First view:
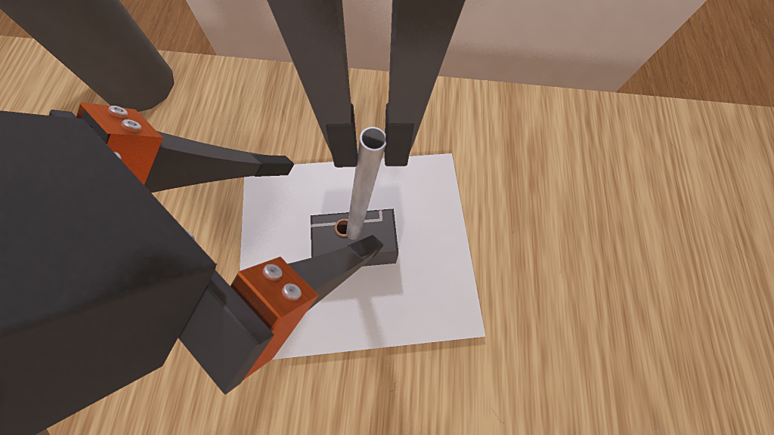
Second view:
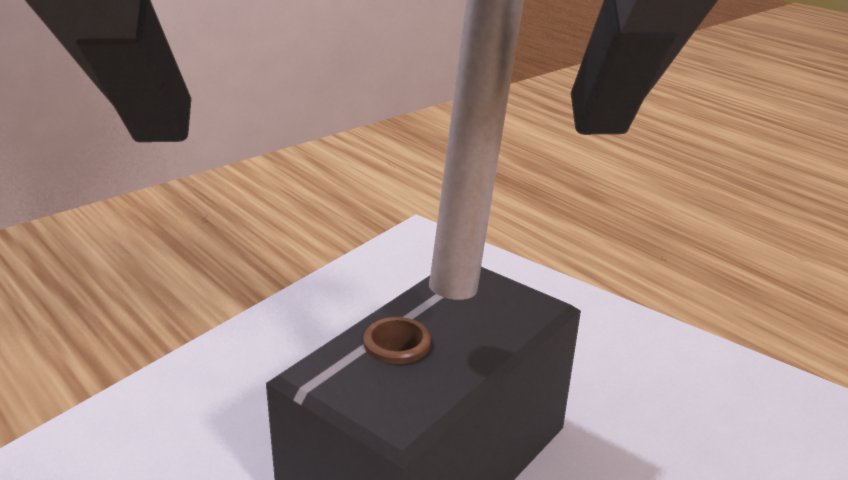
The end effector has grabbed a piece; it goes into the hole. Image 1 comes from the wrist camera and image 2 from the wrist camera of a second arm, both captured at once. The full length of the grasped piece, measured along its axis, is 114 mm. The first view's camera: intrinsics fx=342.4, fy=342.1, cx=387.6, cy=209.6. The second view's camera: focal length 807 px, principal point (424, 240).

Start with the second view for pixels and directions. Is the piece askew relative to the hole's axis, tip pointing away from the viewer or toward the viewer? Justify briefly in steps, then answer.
If it were straight, the piece would be seen about 57° from end-on
It's seen about 62° from end-on
Its tail end leans 62 - 57 = 5° away from the viewer, so its tip points toward the viewer
Answer: toward

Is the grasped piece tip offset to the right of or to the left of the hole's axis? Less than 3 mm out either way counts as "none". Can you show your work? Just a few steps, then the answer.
Tip at (453, 287), hole at (397, 335)
Gap along the axis ≈ 11.2 mm
Pushed straight in, it lands at (450, 336)
Its miss has a component of 53.2 px to the right
Scale that way ≈ 5.21 px/mm
Offset = 53.2 / 5.21 = 10.2 mm
Answer: right

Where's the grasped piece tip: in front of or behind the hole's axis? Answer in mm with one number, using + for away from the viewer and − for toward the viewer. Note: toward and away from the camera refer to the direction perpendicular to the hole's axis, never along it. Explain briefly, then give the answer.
The second view: tip at (453, 287), hole at (397, 335)
The first view: tip at (353, 232), hole at (344, 227)
Let g be the gap along the axis, d the offset away from the second view's camera, and s the offset to the right in the second view
s ≈ 10.2 mm
In the second view it looks 8.9 mm out along the axis: 0.8 g + 0.6 d - 0.02 s = 8.9
In the first view it looks 4.7 mm across the axis (right is positive): 0.9 d + 0.43 s = 4.7
Solving: g = 11.1 mm, d = 0.3 mm
Answer: 0.3

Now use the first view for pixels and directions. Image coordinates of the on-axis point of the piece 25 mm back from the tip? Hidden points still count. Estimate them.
(355, 220)

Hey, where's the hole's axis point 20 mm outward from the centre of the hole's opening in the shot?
(341, 217)

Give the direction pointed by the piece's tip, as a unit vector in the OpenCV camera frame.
[-0.15, 0.34, 0.93]

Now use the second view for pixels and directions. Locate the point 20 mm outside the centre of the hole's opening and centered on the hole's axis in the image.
(398, 245)

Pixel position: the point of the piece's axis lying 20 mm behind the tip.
(467, 187)

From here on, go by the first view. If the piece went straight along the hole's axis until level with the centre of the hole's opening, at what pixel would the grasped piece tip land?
(354, 237)

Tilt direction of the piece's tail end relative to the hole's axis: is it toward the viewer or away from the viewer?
toward
